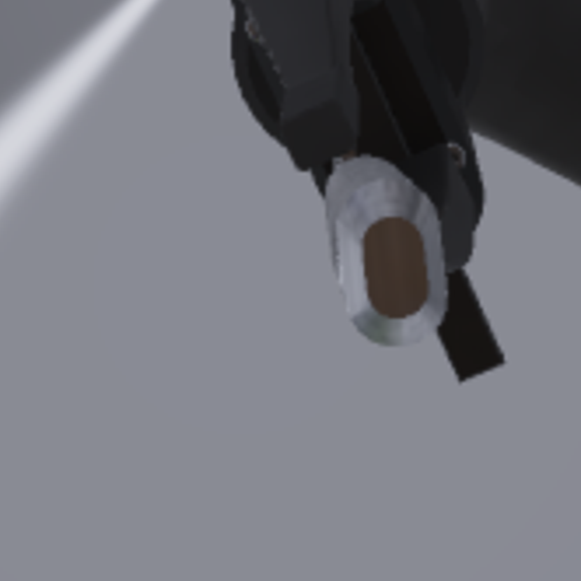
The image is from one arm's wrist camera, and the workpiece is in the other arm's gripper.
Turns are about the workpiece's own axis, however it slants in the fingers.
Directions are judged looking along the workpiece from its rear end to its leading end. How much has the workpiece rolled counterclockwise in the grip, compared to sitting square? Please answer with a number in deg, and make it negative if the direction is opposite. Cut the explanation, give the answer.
18

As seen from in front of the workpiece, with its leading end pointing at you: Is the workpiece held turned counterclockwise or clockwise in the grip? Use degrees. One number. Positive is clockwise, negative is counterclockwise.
18
